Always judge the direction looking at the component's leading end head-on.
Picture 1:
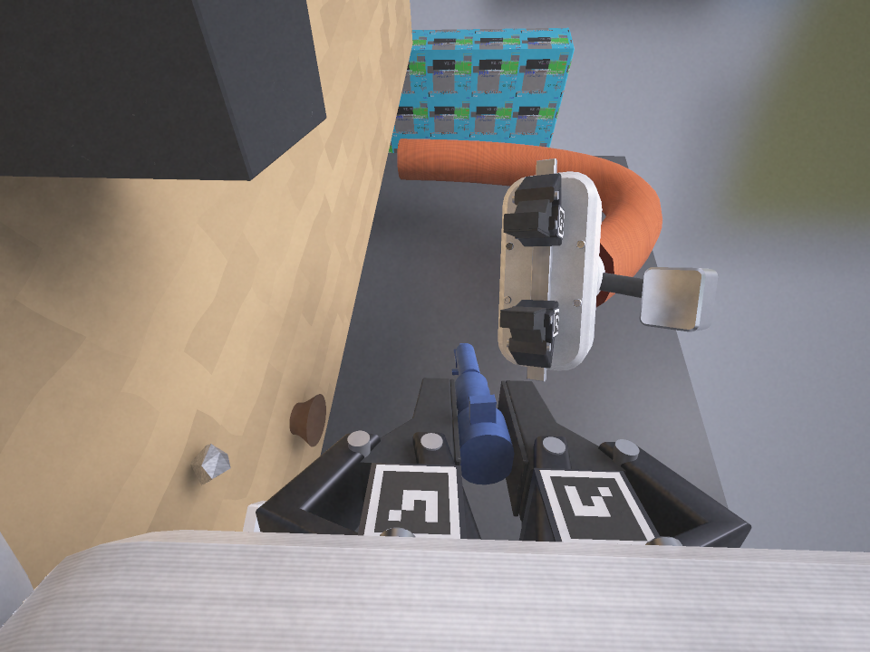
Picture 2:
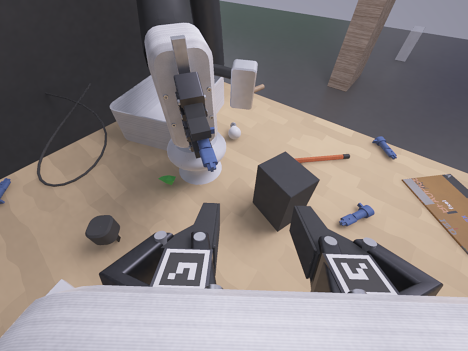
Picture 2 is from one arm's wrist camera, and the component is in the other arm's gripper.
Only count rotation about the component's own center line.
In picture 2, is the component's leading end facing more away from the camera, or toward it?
toward
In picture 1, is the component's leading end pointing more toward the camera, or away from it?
away
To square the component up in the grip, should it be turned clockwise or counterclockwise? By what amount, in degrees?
counterclockwise, 5 degrees
